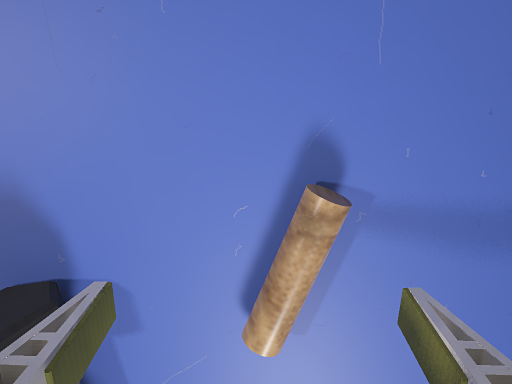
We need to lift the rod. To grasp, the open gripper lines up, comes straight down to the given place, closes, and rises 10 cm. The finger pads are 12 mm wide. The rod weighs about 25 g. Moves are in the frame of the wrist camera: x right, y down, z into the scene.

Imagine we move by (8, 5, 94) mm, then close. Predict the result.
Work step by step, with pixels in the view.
Open fingertips: (194, 258) and (346, 261)
Their height above the table: 6 mm
Way in: clear.
The fingers overlap it by 18 mm from their tips.
Width at the pads: 26 mm
Once gripped, the pads press on it about 10° from head-on.
Weight: about 25 g
Center of mass: (293, 272), 4 mm horizontally from the middle of where it's gripped
The pads can hold that.
Answer: It's held firmly, and lifts cleanly.
